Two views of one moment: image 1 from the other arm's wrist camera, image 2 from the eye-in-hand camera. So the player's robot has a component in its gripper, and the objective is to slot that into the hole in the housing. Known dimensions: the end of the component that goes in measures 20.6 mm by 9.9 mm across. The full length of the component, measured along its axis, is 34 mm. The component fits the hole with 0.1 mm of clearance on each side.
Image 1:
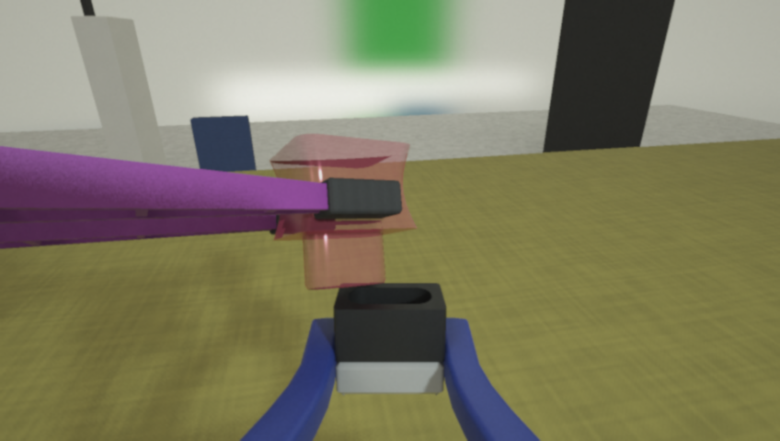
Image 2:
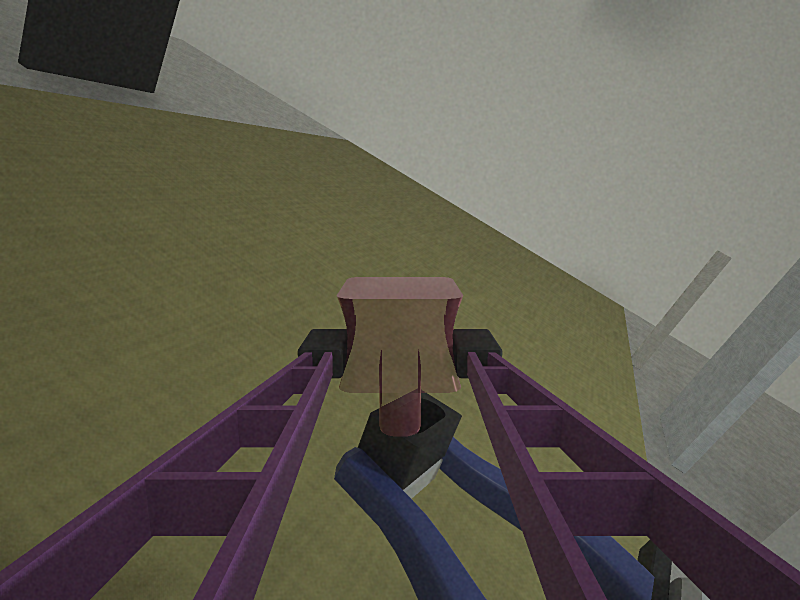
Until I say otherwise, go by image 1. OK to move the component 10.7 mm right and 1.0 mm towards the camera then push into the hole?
No. Swing the component's tail end 3 degrees right and 20 degrees towards the camera, pivoting on its leading end. Twist it 32 degrees clockwise, as seen from its tail end. Then make that move, and guide it straight in.
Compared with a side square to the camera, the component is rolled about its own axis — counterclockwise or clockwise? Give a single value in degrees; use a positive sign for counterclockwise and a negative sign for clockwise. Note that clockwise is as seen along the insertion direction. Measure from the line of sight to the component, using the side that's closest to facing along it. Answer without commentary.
25
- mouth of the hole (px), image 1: (389, 295)
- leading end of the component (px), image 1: (346, 285)
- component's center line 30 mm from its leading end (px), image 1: (339, 168)
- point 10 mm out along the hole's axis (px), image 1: (389, 257)
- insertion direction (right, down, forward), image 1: [0.00, 0.97, 0.24]
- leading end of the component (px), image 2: (399, 418)
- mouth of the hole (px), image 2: (418, 414)
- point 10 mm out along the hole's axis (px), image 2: (431, 383)
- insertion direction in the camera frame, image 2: [-0.32, 0.90, 0.30]
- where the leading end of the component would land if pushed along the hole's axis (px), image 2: (396, 426)
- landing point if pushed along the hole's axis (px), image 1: (347, 294)
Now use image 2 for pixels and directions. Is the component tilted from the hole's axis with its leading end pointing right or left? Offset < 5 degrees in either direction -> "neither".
right
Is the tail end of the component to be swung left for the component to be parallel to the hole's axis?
no
